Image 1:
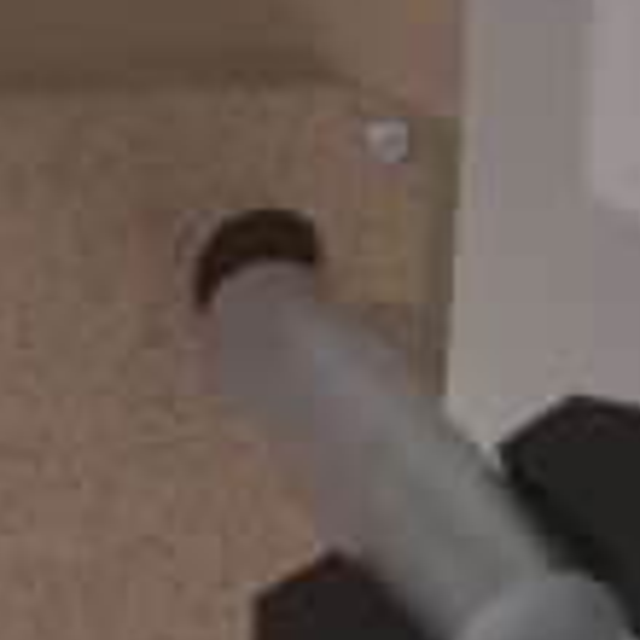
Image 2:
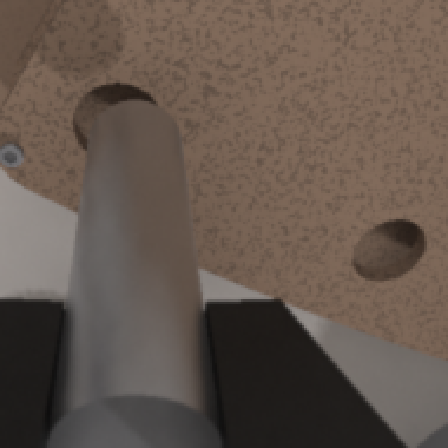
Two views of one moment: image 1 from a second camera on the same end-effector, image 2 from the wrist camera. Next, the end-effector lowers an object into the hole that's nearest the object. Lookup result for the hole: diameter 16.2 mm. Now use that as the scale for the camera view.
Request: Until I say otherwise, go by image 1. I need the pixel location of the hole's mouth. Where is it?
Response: [263, 278]

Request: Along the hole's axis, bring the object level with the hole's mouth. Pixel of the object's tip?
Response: [245, 302]

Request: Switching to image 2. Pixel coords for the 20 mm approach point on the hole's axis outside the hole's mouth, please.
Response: [116, 182]

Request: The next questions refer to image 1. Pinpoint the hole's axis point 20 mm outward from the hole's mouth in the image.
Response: [316, 338]

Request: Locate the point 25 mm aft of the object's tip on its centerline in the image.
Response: [349, 428]

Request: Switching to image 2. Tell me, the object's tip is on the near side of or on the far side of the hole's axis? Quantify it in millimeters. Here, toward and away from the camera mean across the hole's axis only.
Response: 1.3 mm to the near side

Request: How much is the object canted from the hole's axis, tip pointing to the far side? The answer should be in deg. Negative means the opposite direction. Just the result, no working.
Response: +3.6

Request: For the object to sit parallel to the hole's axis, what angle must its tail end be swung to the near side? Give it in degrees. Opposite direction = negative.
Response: -3.6

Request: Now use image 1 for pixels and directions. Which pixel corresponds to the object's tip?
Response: [268, 330]

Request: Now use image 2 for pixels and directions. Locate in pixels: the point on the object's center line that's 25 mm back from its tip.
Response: [134, 219]

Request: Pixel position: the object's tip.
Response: [134, 142]

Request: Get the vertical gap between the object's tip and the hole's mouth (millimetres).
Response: 9.5

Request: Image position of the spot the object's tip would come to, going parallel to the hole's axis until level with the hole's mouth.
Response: [134, 117]

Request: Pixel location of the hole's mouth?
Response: [117, 123]
